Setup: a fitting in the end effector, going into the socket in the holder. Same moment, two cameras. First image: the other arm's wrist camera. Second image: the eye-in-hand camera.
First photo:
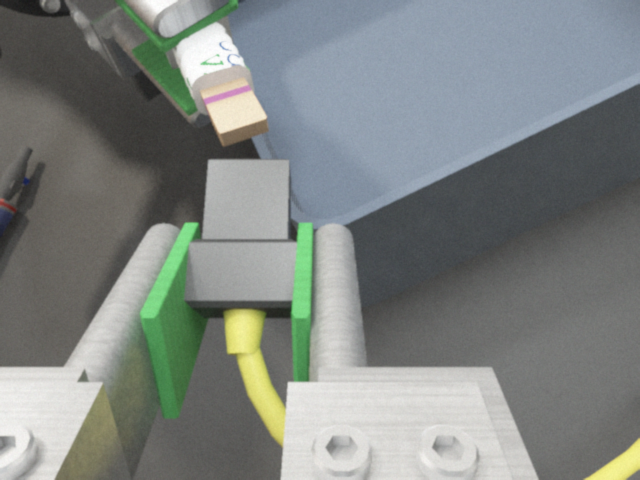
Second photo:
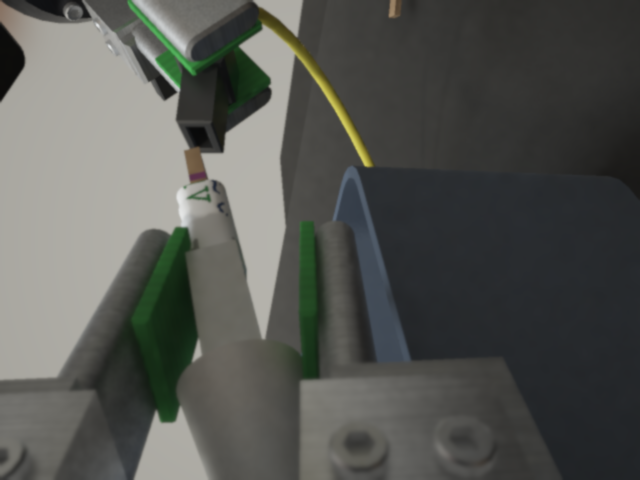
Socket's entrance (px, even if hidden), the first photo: (251,168)
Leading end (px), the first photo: (245,132)
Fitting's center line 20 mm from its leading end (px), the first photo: (213,69)
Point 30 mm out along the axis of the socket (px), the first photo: (258,20)
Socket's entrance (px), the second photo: (200,139)
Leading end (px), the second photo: (196,164)
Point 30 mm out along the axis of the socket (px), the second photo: (185,277)
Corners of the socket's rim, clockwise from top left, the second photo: (187,127), (204,127), (213,149), (197,149)
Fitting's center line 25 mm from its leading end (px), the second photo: (215,251)
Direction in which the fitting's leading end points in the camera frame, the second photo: [-0.29, -0.69, 0.67]
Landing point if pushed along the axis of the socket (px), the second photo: (199,135)
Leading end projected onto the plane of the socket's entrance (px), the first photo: (243,168)
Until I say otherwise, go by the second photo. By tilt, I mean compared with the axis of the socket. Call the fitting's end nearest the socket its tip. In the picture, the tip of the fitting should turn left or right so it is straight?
right
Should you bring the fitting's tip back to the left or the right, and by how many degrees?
The right, 11°
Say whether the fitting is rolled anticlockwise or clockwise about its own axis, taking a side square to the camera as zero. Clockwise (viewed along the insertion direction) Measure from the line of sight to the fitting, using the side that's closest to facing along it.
Anticlockwise
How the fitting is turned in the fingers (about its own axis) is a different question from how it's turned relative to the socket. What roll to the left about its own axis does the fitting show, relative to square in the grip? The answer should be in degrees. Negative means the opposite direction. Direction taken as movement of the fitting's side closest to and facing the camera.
2
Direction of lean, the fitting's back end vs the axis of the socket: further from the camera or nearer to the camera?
Nearer
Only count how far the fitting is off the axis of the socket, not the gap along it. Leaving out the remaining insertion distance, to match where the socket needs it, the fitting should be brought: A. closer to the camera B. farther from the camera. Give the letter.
B
